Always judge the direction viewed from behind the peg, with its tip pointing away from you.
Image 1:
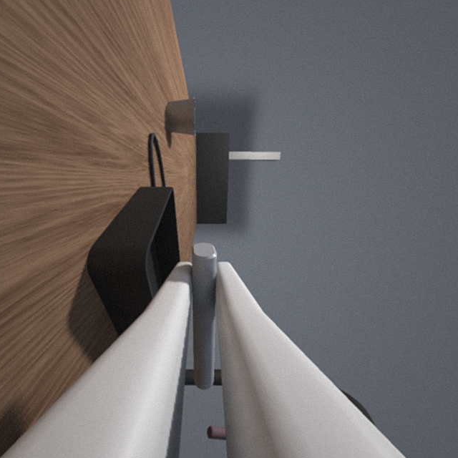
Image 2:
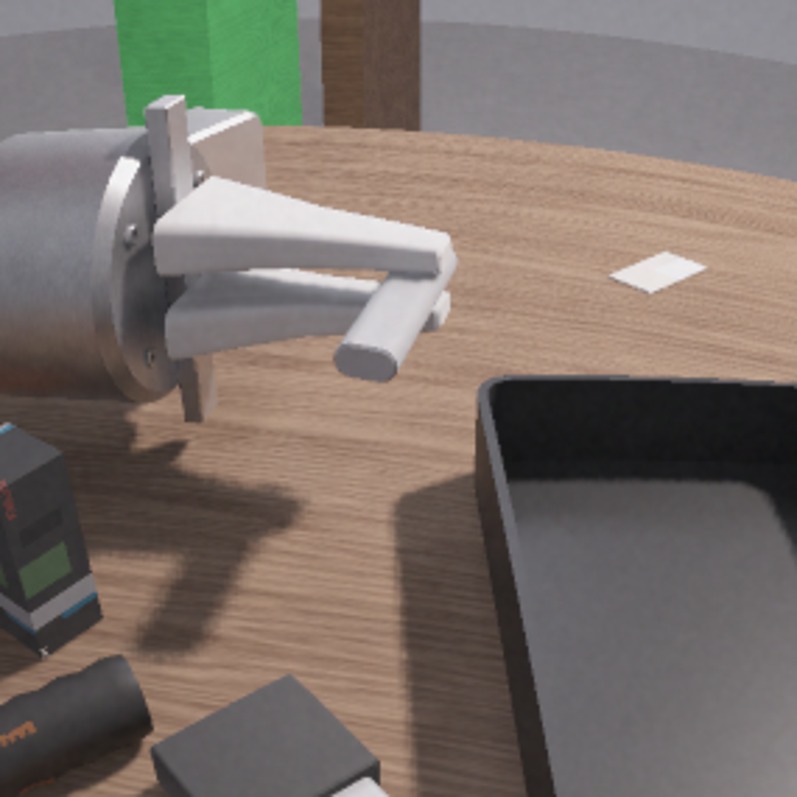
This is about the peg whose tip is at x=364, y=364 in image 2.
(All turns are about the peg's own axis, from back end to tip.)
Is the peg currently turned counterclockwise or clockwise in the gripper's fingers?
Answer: Counterclockwise
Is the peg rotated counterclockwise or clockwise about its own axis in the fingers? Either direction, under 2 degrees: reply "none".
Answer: Counterclockwise
